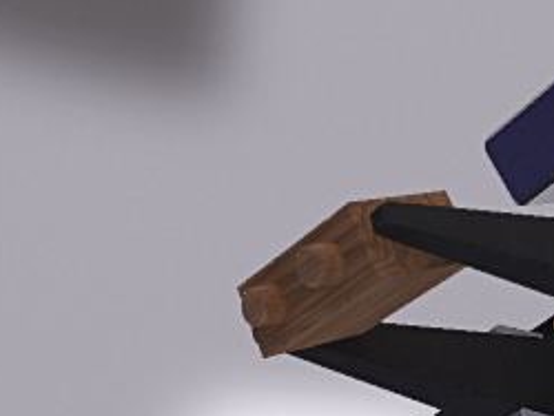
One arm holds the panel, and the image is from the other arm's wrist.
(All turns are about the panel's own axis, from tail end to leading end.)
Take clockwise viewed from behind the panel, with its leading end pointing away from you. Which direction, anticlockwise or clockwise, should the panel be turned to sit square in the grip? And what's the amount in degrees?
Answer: 4° clockwise
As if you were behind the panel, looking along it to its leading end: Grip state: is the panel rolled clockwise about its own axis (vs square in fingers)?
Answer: No
